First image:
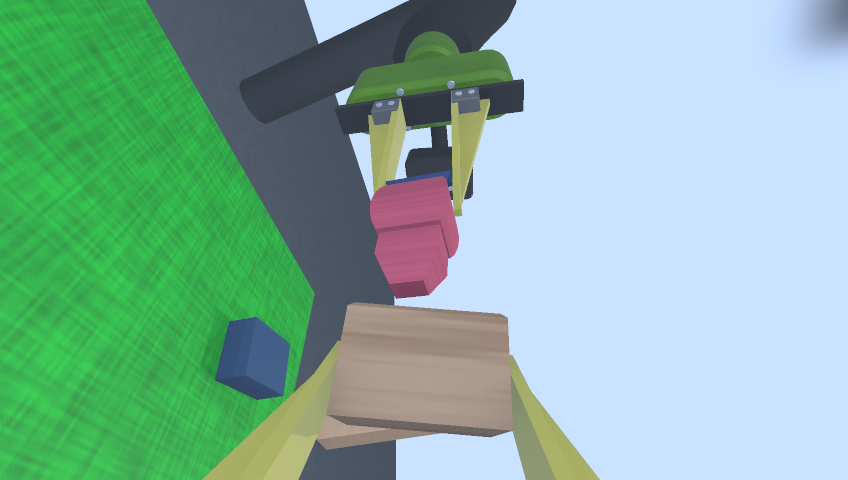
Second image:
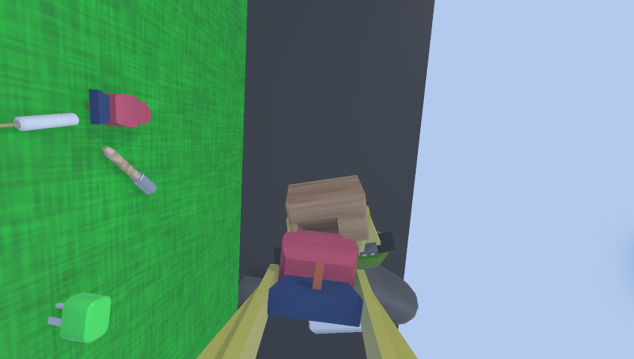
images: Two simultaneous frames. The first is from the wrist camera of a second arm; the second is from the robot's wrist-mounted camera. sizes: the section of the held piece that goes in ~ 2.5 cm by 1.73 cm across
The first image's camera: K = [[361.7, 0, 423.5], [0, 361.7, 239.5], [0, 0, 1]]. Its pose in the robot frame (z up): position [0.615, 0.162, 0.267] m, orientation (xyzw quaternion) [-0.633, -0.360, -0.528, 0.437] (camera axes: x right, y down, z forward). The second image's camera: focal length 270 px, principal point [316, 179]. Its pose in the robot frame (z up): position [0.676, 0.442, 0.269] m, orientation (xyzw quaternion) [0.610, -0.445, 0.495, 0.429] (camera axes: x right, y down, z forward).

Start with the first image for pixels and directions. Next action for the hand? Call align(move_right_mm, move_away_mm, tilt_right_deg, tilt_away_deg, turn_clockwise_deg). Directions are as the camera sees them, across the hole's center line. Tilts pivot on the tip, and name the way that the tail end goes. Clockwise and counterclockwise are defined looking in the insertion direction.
align(0.0, -3.1, 0, -15, -15)

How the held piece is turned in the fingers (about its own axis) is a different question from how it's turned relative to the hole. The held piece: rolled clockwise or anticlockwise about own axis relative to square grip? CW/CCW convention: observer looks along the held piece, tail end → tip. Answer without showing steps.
Clockwise
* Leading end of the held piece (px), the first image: [409, 289]
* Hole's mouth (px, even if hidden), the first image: [406, 317]
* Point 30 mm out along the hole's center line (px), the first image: [414, 242]
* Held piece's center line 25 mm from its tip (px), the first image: [414, 242]
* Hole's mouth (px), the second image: [318, 232]
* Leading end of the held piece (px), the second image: [318, 238]
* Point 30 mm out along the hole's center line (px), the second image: [320, 264]
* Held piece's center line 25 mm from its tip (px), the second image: [317, 256]
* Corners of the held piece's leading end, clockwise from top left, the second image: [308, 230], [330, 233], [328, 247], [307, 244]
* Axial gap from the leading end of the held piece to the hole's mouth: 11.6 mm
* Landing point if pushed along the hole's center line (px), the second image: [317, 228]
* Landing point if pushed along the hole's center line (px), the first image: [406, 320]

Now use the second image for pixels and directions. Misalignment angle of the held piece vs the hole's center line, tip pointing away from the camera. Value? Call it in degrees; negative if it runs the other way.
15
